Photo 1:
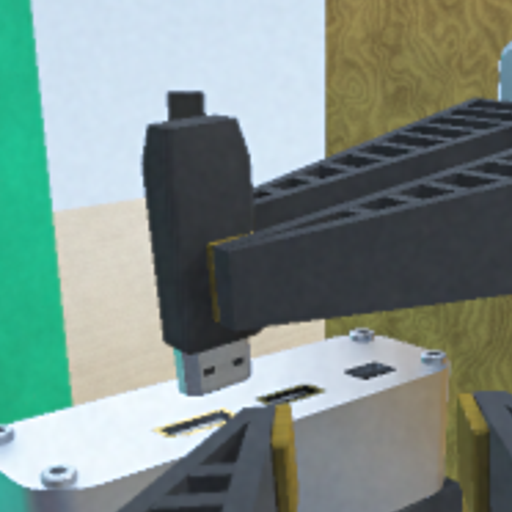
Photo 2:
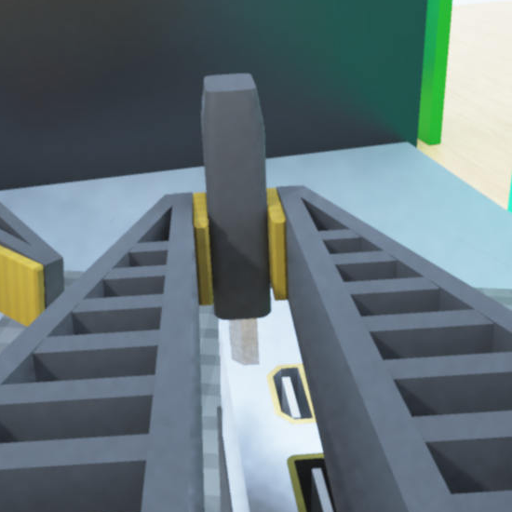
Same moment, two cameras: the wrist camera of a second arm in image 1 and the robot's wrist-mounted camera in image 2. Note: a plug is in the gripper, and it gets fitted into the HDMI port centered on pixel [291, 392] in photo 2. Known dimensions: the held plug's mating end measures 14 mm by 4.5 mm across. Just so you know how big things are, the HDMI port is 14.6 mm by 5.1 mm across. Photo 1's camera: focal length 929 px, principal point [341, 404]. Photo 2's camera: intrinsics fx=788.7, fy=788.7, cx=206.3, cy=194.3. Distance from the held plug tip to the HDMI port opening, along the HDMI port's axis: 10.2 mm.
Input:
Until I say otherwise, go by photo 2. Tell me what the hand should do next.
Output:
Swing the plug's top 4 degrees to the near side, pivoting on its bottom. Twist it 3 degrees counterclockwise, as seen from its top. Move the plug 0.0082 m right. Then guide it straight in.
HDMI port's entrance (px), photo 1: [198, 423]
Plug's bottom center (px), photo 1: [219, 385]
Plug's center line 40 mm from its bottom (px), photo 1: [196, 157]
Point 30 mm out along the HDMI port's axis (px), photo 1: [190, 267]
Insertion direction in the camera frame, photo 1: [-0.01, 0.93, 0.36]
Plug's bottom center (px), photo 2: [243, 345]
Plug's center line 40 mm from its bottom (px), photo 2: [231, 117]
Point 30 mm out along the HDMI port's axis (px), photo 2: [292, 240]
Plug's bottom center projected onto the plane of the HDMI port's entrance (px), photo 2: [244, 393]
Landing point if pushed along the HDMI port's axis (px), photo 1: [221, 437]
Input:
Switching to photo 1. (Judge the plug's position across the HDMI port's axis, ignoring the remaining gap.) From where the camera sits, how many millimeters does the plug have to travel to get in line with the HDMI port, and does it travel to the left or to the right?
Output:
4.0 mm, to the left
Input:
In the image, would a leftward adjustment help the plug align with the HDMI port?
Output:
Yes
